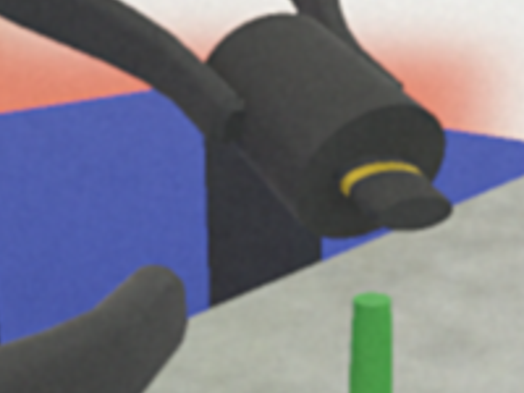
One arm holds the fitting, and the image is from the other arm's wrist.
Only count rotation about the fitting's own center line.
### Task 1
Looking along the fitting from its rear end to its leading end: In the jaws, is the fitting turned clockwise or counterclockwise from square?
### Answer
counterclockwise
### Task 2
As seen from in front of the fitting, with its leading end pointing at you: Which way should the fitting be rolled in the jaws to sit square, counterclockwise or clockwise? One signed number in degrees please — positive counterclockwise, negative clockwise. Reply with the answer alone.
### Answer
+11
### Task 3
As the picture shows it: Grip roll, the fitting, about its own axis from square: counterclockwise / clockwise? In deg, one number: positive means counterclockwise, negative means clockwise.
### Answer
-11
